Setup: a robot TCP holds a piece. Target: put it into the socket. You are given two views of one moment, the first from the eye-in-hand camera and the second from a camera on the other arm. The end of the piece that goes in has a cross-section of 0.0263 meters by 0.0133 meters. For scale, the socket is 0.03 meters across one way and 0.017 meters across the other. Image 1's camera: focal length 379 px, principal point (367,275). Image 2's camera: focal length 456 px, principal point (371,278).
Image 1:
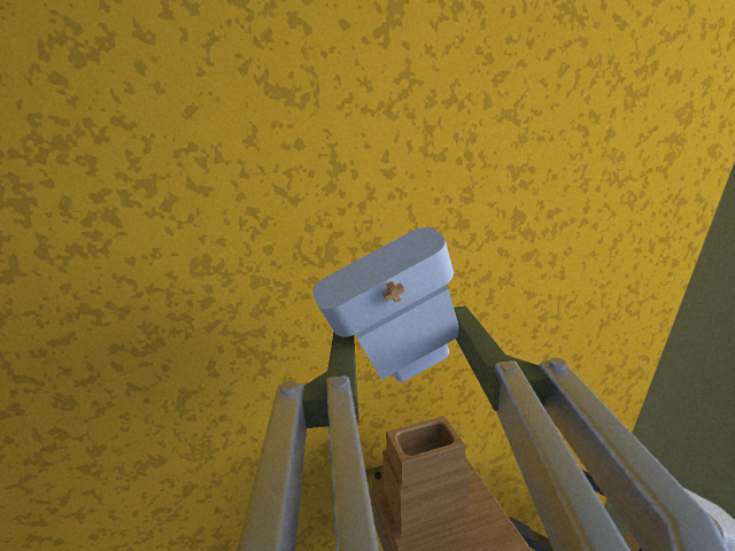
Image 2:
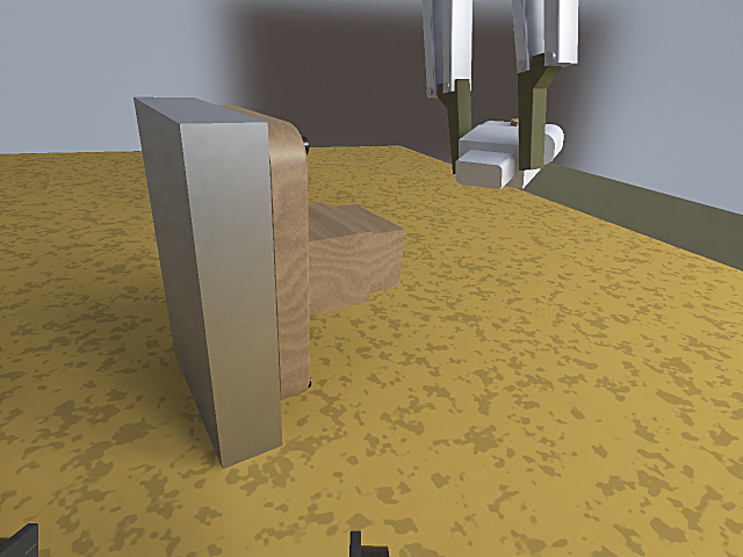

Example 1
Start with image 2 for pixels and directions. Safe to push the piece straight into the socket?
No. Swing the piece's back end 20 degrees down in the image and 17 degrees closer to the camera, pivoting on its leading end. Shift the piece 24.7 mm down in the image and 4.9 mm closer to the camera. Then guide it straight in.
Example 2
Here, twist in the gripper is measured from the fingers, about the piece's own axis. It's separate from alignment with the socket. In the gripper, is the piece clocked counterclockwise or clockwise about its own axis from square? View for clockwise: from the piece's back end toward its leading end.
counterclockwise
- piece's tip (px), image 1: (418,359)
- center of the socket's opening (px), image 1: (424,437)
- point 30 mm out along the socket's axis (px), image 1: (424,393)
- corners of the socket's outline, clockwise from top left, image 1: (394,433), (441,420), (455,441), (405,456)
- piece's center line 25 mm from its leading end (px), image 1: (403,324)
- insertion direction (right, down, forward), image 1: [0.05, 0.93, 0.35]
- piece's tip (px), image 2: (478,174)
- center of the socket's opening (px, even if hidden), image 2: (377,243)
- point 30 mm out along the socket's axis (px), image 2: (431,233)
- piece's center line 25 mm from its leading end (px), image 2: (497,157)
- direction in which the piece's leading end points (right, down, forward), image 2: [-0.57, 0.52, -0.63]
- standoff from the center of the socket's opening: 68.0 mm
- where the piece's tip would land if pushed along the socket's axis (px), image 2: (363,186)
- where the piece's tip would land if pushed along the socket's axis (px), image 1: (419,474)
